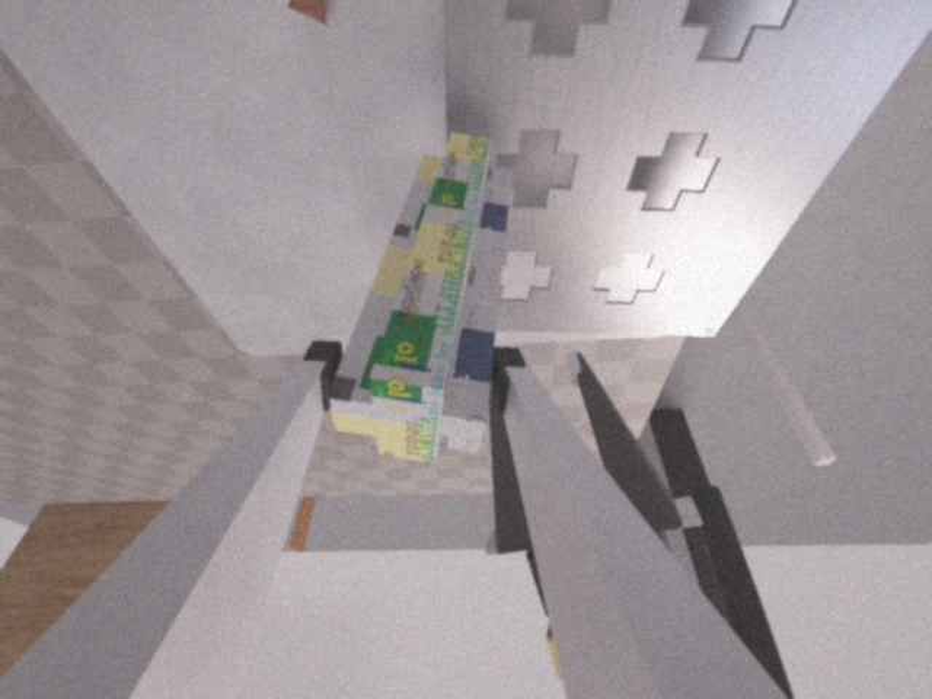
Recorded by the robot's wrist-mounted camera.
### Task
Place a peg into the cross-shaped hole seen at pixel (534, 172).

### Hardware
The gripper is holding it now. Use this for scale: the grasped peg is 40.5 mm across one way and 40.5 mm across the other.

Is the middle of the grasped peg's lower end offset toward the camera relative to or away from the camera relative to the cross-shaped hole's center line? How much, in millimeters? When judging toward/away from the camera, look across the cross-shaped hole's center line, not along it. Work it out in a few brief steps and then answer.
Tip at (466, 179), cross-shaped hole at (534, 172)
Gap along the axis ≈ 24.5 mm
Pushed straight in, it lands at (466, 155)
Its miss has a component of 26.0 px toward the camera
Scale that way ≈ 1.91 px/mm
Offset = 26.0 / 1.91 = 13.6 mm
Answer: toward, 13.6 mm
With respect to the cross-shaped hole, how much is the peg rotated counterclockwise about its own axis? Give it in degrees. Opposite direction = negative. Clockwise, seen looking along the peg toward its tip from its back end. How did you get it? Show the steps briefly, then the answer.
Across its tip, its midline runs from (423, 172) to (509, 186)
Matched to the cross-shaped hole, that would run from (423, 176) to (509, 183)
So it's rolled about 5° clockwise
Answer: -5
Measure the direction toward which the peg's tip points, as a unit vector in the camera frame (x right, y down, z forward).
[0.12, -0.76, 0.64]
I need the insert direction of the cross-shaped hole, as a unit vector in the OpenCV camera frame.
[0.01, -0.77, 0.64]
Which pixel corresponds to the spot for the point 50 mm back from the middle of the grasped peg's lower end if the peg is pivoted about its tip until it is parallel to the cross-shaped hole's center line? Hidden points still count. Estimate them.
(464, 244)
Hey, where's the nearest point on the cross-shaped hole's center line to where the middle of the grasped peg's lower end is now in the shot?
(538, 197)
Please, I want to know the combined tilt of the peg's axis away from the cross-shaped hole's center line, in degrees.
6°
